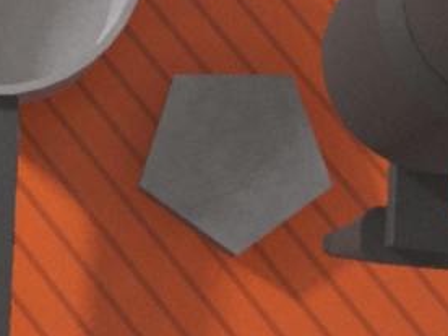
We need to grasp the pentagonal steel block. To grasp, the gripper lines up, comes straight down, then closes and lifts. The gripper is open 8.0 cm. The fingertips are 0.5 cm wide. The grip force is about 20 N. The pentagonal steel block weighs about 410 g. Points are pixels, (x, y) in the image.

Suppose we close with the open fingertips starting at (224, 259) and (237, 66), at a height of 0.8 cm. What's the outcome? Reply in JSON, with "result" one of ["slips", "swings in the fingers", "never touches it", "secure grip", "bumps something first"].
{"result": "secure grip"}
